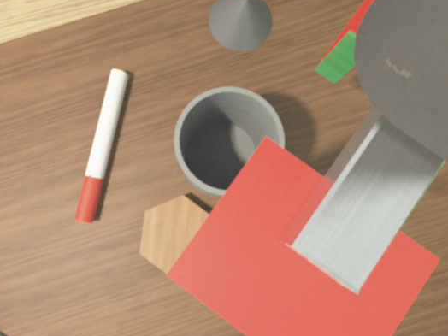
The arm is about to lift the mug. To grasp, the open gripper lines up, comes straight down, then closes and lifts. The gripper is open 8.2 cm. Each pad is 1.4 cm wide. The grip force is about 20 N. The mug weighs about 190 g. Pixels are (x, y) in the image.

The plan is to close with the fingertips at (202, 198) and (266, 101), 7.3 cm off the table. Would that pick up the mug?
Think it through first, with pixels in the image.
Way in: clear.
The fingers overlap it by 1.2 cm from their tips.
Width at the pads: 7.2 cm
Once gripped, the pads press on it about 5° from head-on.
Weight: about 190 g
Center of mass: (228, 156), 0.1 cm horizontally from the middle of where it's gripped
The pads can hold that.
Answer: Yes.
